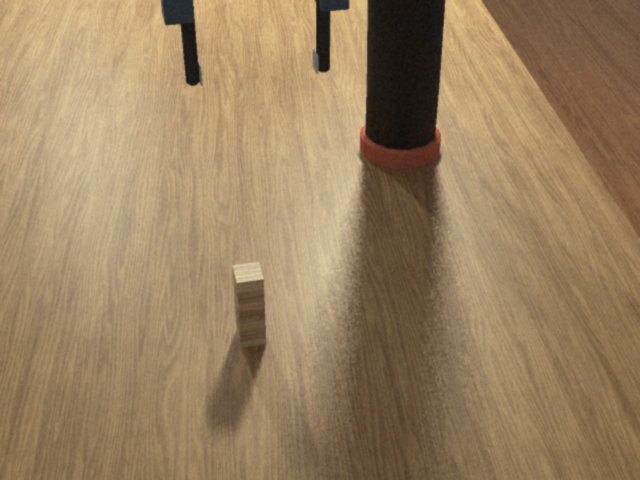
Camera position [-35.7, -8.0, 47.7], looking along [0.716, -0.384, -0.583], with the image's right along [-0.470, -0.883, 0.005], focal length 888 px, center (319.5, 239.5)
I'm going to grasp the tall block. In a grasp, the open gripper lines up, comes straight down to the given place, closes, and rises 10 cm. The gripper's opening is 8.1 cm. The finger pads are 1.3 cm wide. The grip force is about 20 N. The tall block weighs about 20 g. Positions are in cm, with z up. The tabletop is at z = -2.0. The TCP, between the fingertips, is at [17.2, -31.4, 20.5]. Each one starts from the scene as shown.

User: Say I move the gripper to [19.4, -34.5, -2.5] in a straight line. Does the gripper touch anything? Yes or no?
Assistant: Yes

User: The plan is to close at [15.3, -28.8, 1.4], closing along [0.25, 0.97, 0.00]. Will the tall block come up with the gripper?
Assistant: Yes

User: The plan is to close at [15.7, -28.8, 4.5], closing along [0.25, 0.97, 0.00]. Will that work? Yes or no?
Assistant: Yes

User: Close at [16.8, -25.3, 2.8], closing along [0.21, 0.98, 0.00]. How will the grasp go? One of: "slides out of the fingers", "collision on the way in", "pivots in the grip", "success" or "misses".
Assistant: collision on the way in

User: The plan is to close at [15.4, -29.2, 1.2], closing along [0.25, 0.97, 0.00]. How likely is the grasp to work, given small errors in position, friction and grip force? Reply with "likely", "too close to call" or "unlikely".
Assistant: likely

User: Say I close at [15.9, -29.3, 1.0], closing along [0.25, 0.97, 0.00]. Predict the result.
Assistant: It's held firmly, and lifts cleanly.

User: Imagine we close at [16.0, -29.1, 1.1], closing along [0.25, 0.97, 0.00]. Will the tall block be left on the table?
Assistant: No

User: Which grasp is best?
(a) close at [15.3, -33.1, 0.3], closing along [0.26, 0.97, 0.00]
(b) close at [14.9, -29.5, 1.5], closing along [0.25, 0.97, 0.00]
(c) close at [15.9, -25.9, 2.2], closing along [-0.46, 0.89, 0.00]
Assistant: (b)
